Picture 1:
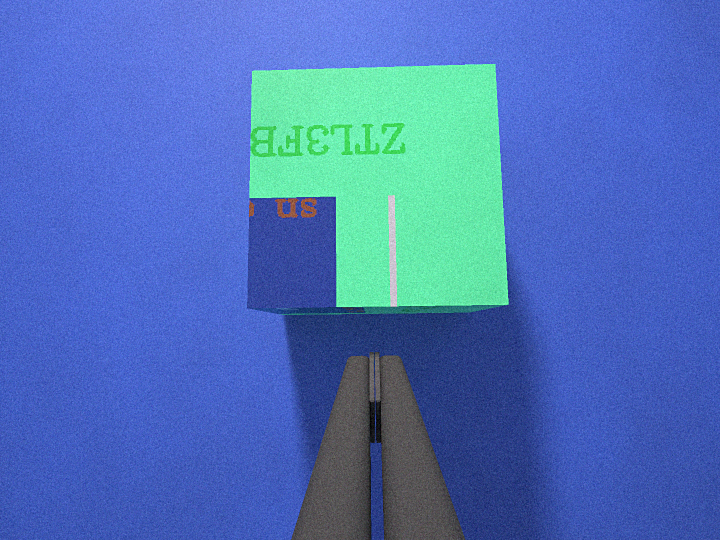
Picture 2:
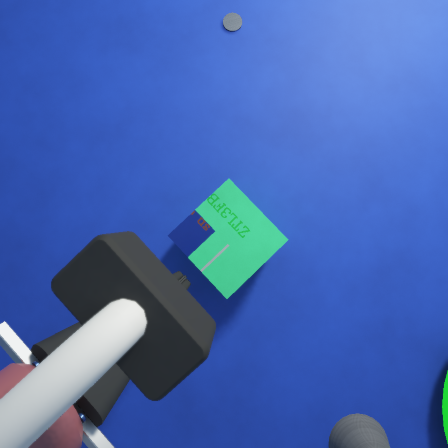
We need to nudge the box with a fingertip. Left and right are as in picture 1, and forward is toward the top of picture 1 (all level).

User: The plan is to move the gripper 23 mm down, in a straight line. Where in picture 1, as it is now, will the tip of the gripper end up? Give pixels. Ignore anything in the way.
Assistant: [374, 366]

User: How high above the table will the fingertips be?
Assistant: 13 mm

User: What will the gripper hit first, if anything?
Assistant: Nothing

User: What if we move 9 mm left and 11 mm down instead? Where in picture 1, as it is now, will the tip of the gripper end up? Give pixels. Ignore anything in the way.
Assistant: [346, 369]

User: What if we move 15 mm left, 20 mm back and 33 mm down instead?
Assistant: [332, 422]

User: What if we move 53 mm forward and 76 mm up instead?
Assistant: [373, 43]

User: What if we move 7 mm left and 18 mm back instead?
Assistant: [349, 436]

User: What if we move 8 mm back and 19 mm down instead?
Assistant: [374, 392]

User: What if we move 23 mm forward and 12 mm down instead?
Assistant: [373, 298]
